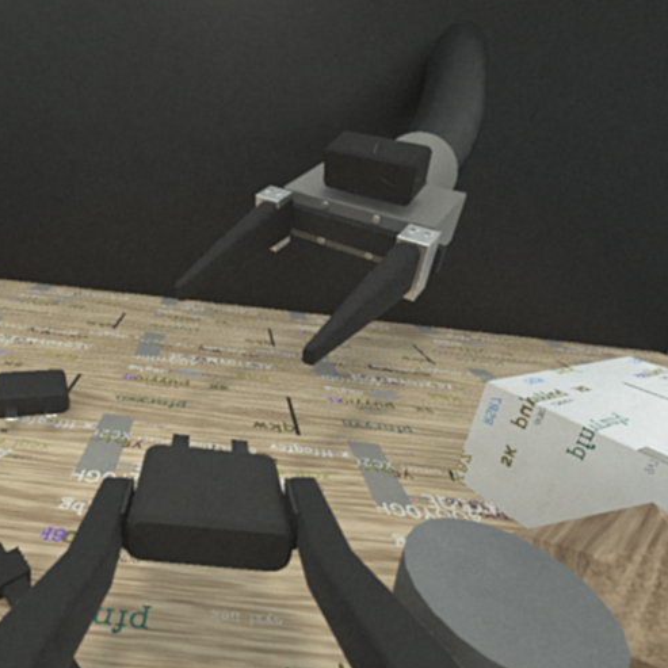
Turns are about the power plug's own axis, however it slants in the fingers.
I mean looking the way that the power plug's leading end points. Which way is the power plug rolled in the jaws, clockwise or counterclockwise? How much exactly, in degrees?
Clockwise, 6 deg
